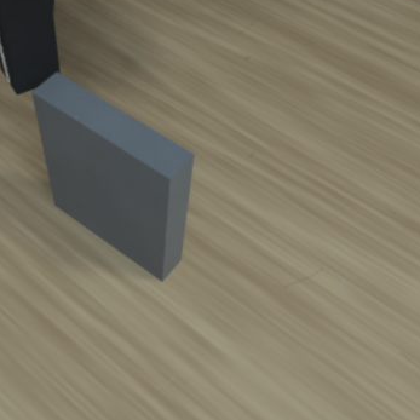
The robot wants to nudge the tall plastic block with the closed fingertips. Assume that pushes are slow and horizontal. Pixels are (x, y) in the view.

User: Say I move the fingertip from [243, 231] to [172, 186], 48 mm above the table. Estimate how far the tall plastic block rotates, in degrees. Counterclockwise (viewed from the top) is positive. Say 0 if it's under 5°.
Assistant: 0
